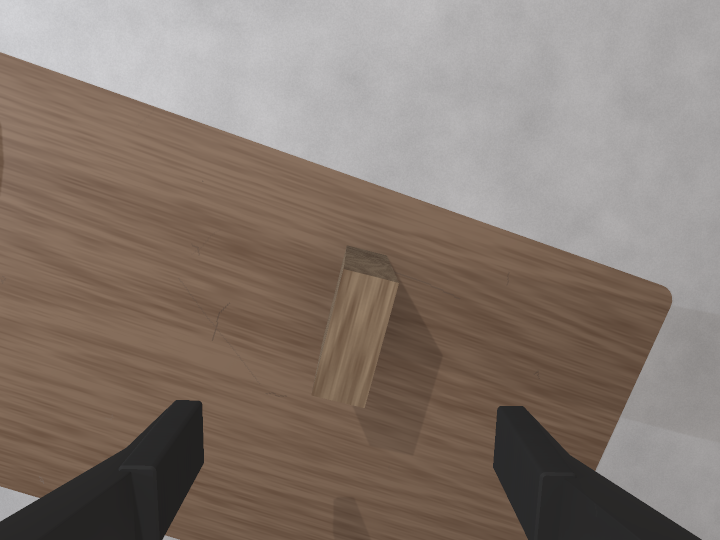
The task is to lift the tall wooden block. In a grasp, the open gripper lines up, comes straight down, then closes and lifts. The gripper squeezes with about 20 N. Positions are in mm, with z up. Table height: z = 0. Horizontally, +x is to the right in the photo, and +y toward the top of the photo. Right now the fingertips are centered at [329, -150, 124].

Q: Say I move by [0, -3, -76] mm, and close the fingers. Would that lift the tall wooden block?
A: Yes

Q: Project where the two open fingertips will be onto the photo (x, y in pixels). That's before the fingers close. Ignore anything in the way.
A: [258, 352] and [446, 355]

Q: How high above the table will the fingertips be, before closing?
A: 49 mm

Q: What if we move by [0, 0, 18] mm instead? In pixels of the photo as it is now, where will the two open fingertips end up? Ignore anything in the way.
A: [181, 470] and [515, 475]

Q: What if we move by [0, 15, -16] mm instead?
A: [216, 359] and [482, 364]
